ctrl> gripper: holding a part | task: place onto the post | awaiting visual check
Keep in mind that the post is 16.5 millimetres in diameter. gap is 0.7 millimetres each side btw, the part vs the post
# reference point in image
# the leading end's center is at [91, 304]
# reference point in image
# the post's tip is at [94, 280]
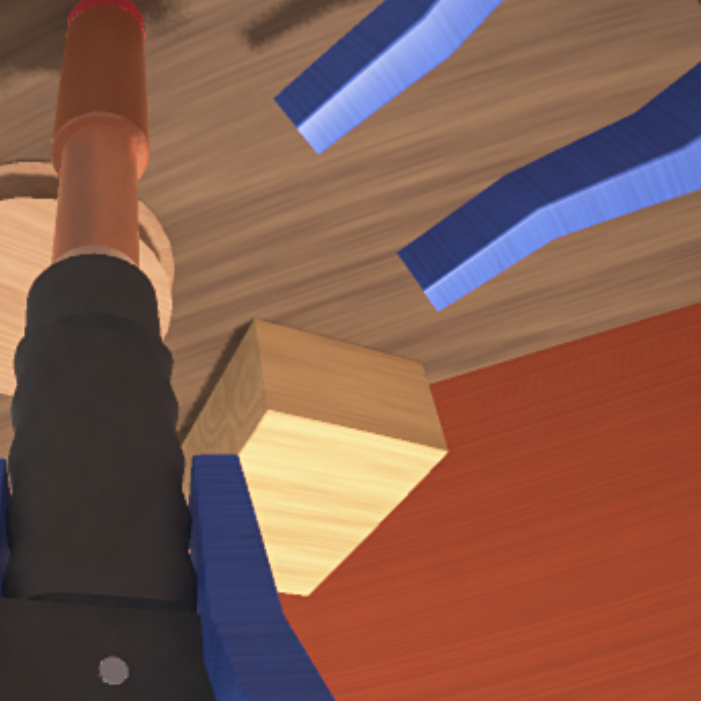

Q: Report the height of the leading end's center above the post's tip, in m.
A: 0.012 m

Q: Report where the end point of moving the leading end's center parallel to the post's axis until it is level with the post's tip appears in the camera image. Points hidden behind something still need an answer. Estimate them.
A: [93, 258]

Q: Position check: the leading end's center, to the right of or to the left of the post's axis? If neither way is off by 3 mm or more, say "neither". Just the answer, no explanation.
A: neither

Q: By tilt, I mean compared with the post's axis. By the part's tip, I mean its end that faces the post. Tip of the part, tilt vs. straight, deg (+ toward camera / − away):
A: -2°

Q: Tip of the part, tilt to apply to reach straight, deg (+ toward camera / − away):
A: 2°

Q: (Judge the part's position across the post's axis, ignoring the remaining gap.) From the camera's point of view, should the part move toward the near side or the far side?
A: Toward the far side.

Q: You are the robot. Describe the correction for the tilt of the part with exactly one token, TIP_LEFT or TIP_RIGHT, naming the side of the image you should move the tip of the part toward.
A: TIP_RIGHT

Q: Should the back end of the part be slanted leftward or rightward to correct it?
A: It should be slanted leftward.
